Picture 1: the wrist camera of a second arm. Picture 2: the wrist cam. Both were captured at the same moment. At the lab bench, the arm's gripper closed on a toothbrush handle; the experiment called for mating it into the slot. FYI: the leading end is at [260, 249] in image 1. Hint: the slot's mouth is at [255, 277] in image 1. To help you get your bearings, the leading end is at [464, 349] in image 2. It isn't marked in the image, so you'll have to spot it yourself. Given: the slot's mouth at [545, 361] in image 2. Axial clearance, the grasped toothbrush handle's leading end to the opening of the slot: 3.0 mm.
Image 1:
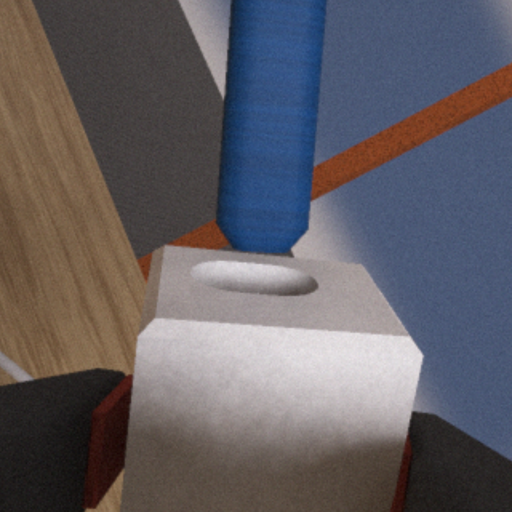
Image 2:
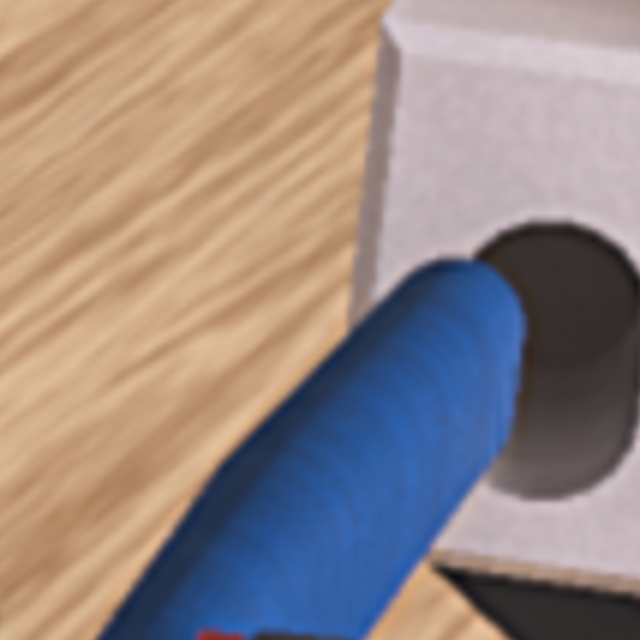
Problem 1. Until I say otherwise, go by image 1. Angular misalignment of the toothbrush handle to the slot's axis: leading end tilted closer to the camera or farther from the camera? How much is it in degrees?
closer, 9°
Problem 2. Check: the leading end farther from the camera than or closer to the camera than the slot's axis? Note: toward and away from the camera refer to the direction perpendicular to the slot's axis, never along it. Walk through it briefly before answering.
Image 1: leading end at [260, 249], slot at [255, 277]
Image 2: leading end at [464, 349], slot at [545, 361]
Let g be the gap along the axis, d the offset away from image 1's camera, and s the offset to the right in image 1
s ≈ 0.2 mm
In image 1 it looks 4.7 mm out along the axis: 0.94 g + 0.33 d = 4.7
In image 2 it looks -5.7 mm across the axis (right is positive): -1.0 d + 0.1 s = -5.7
Solving: g = 3.0 mm, d = 5.7 mm
Answer: farther
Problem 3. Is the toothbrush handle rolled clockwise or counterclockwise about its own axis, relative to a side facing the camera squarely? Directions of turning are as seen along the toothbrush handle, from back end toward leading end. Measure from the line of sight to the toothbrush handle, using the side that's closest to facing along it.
counterclockwise
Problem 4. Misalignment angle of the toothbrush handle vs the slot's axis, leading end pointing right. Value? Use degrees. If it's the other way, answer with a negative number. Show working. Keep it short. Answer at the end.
Leading end at [260, 249]
30 mm back along its center line: [274, 67]
If it were straight, that would be at [286, 68]
The difference has a component of 12.2 px left
At about 6.32 px/mm, that's 12.2 / 6.32 = 1.9 mm
Its back end leans asin(1.9 / 30) = 4° that way, so its leading end points right
Answer: +4
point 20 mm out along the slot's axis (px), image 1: [273, 155]
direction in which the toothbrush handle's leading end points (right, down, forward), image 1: [-0.09, 0.99, 0.09]
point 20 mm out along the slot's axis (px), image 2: [532, 448]
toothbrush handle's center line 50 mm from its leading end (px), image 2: [233, 625]
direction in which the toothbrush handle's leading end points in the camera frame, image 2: [0.25, -0.18, 0.95]
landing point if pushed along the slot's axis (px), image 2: [468, 338]
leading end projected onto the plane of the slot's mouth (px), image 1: [258, 266]
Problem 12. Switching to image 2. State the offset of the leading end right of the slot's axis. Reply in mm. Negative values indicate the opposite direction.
-5.7
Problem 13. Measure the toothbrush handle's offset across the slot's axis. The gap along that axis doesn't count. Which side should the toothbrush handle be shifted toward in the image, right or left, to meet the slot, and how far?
Right, 5.7 mm
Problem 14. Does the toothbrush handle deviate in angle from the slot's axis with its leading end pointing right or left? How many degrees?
right, 9°
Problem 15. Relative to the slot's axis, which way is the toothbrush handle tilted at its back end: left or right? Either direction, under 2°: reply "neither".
left
